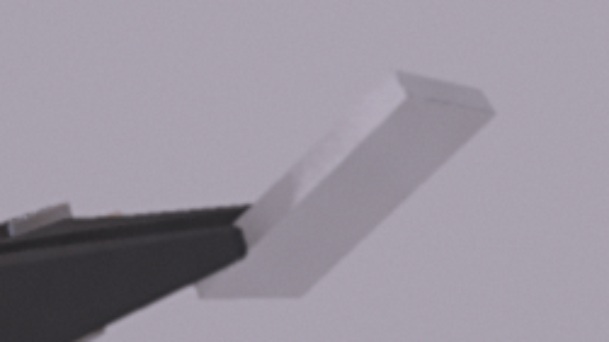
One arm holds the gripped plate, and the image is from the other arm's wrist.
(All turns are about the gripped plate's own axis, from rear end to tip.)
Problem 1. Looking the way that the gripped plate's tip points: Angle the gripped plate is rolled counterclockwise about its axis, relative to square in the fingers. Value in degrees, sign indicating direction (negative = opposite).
20
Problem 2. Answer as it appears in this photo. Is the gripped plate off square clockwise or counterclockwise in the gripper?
clockwise
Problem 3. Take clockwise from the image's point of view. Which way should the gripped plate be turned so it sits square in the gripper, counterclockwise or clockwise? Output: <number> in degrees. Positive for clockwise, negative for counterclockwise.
-20
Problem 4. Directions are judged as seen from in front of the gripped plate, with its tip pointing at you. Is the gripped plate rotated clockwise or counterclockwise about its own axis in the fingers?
clockwise
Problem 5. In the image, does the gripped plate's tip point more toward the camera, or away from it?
toward
